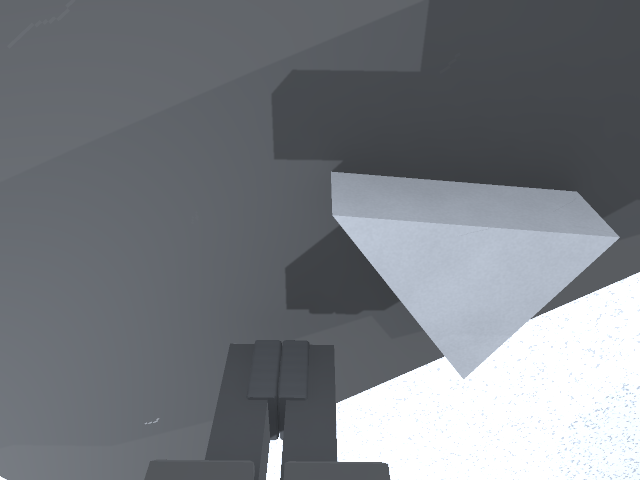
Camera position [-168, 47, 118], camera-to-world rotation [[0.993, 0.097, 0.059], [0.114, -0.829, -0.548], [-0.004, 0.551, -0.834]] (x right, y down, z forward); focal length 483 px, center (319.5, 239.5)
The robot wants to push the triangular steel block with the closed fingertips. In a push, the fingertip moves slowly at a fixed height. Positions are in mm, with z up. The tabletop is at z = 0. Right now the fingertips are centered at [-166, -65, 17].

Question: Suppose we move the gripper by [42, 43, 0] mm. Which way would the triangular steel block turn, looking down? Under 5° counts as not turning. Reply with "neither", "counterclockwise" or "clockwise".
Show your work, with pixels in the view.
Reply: The push goes from [283, 361] to [457, 259].
In the view, it goes mostly right.
The center of mass is at [461, 259]. Projected to the push's height, it's at [466, 270].
The push's line passes above the center of mass.
Pushing right, above the center of mass, turns it clockwise.
Answer: clockwise
